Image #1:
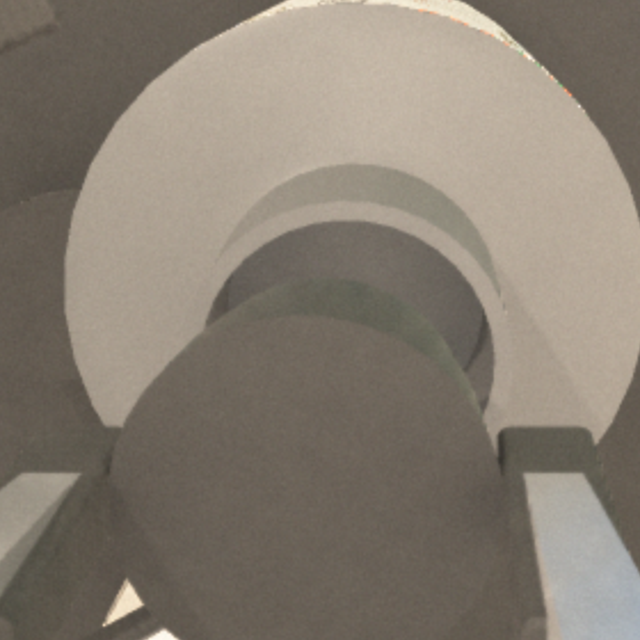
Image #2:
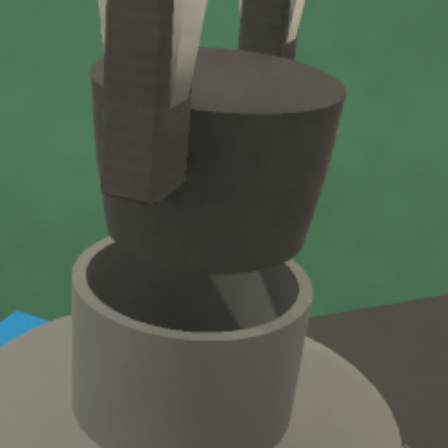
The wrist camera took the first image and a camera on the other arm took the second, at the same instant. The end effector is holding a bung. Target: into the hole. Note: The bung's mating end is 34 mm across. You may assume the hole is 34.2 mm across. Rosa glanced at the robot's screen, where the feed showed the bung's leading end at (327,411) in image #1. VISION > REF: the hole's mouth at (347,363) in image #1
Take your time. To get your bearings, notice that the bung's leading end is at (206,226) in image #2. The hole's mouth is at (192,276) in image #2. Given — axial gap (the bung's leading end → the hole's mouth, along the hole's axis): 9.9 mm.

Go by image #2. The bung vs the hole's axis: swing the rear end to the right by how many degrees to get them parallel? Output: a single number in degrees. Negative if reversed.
0
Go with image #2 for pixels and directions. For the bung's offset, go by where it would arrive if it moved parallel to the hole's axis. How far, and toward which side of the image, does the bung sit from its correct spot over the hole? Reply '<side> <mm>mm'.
right 1.3mm
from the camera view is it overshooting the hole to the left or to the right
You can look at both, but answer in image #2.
to the right
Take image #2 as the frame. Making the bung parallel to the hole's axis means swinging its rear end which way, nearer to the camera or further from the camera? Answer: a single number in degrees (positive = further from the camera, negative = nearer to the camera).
1
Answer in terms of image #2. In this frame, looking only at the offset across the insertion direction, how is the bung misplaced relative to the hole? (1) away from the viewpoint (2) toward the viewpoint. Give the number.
2
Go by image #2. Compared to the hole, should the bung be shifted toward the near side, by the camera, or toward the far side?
Toward the far side, 2.4 mm.
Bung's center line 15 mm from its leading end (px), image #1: (314,467)
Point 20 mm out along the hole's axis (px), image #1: (338,428)
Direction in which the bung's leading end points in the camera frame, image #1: [0.00, -0.19, 0.98]
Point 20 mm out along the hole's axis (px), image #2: (203,157)
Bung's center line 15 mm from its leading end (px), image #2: (214,132)
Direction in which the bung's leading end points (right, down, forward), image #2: [-0.06, 0.86, 0.51]
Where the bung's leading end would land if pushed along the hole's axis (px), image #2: (200,283)
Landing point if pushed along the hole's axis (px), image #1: (332,380)
